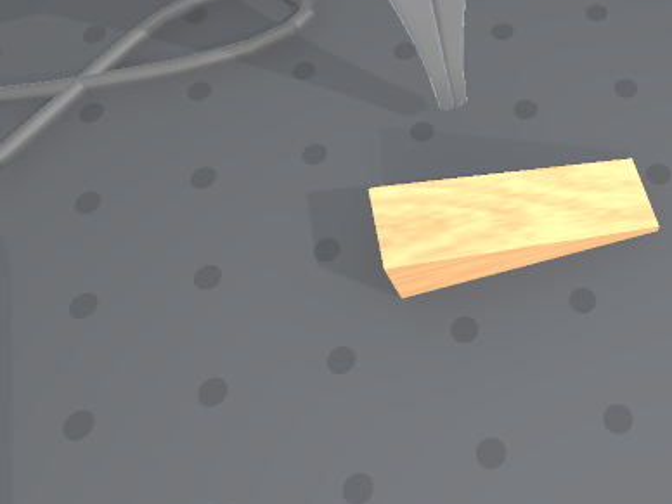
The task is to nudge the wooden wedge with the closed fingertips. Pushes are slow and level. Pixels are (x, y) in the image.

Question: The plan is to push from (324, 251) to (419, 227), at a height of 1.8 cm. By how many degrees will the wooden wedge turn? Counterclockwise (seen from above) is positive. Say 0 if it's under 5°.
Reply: 0

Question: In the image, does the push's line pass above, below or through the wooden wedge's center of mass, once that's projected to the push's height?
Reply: Through it

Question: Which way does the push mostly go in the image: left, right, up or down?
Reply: right
